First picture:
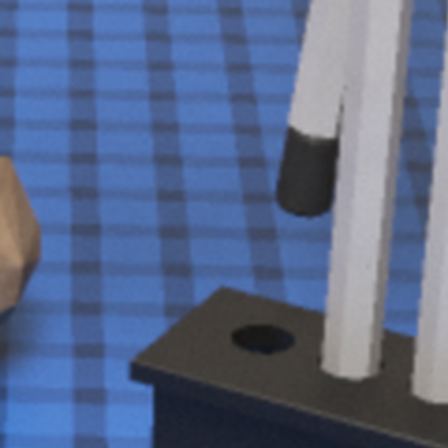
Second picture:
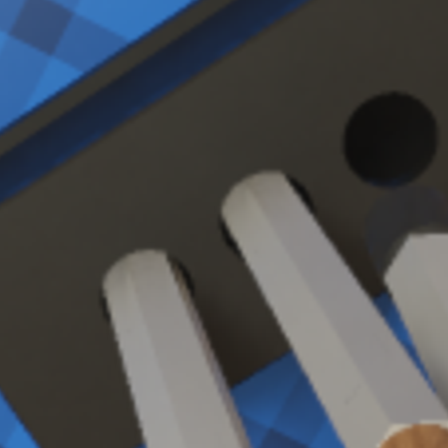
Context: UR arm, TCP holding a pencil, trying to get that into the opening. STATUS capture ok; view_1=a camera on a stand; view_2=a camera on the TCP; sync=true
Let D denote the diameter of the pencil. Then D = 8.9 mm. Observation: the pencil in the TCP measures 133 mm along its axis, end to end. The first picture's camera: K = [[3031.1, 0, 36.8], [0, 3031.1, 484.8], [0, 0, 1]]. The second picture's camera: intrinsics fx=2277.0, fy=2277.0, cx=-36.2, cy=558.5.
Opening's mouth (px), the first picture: (262, 339)
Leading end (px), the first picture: (301, 208)
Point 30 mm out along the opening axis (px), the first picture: (275, 163)
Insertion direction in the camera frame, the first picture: [-0.03, 0.87, 0.50]
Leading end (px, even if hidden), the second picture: (407, 224)
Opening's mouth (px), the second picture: (390, 140)
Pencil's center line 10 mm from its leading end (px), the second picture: (426, 261)
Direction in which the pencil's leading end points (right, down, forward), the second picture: [0.00, -0.47, 0.88]
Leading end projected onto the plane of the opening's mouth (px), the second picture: (366, 176)
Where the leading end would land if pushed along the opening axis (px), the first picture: (291, 340)

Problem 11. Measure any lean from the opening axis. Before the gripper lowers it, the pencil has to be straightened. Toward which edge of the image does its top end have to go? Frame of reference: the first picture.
Left

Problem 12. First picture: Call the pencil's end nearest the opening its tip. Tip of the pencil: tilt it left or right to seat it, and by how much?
Right by 6°

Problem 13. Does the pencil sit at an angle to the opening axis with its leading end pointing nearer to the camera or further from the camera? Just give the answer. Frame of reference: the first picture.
Nearer

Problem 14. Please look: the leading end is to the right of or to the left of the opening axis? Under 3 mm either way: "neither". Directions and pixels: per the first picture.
Right

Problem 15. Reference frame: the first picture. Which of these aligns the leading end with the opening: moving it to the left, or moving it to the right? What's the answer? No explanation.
Left

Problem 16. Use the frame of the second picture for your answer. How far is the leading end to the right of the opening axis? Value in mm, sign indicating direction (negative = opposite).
-2.3

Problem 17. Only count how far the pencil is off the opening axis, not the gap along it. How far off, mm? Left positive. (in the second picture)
2.3 mm
